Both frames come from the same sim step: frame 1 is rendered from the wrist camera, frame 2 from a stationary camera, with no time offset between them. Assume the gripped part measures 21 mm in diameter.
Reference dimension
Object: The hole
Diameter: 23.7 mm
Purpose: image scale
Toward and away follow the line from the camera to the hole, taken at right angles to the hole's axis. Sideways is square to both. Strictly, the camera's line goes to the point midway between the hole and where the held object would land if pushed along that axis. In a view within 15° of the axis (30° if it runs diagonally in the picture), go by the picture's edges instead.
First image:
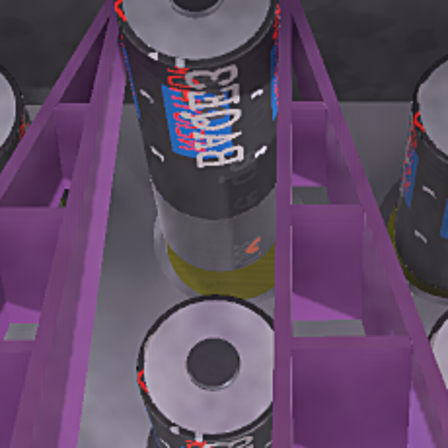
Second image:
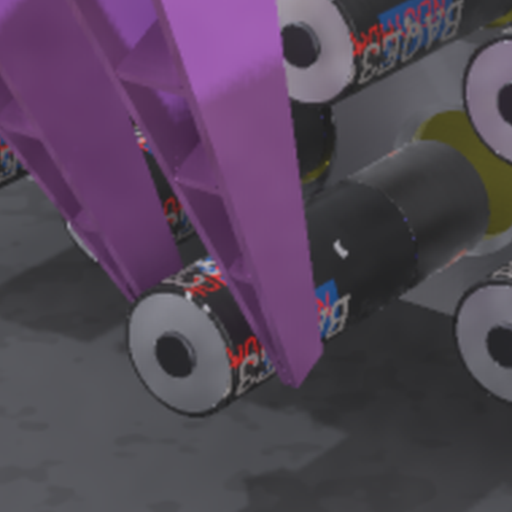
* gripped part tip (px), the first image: (221, 215)
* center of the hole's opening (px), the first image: (232, 234)
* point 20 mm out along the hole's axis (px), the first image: (226, 186)
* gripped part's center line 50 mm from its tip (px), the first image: (205, 71)
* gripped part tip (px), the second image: (438, 198)
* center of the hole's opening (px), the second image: (458, 179)
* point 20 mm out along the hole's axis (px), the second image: (393, 218)
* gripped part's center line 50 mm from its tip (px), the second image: (259, 304)
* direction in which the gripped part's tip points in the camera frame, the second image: [0.54, -0.30, 0.78]
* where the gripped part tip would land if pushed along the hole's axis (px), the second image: (465, 181)
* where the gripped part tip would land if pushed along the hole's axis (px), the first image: (224, 234)
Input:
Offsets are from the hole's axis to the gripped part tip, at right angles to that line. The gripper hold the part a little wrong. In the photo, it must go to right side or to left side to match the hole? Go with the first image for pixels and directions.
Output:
Right side
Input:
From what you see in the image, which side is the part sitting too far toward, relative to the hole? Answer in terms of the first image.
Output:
The left
